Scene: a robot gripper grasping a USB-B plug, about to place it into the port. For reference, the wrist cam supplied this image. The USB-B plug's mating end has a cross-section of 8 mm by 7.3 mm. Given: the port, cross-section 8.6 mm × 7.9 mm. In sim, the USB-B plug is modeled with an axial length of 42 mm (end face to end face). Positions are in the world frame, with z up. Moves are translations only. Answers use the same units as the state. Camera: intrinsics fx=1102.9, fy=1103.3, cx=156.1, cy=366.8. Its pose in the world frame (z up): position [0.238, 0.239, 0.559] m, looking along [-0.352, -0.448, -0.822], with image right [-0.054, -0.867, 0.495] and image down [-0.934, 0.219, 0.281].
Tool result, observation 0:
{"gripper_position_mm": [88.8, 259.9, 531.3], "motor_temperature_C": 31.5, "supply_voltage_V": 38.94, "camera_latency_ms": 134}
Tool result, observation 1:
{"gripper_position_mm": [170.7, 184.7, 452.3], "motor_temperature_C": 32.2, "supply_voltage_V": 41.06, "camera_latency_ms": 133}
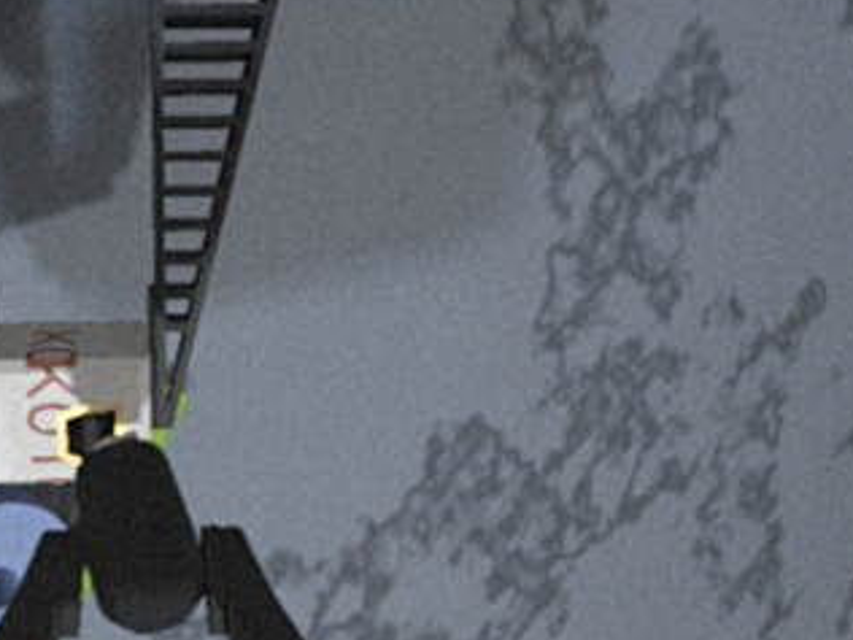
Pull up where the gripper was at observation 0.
[88.8, 259.9, 531.3]
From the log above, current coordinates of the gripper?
[170.7, 184.7, 452.3]
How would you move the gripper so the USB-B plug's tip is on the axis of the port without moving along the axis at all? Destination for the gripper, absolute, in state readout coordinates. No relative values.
[169.0, 188.6, 450.0]
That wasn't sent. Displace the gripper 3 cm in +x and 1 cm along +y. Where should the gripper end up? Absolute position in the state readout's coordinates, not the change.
[200.7, 194.7, 452.3]
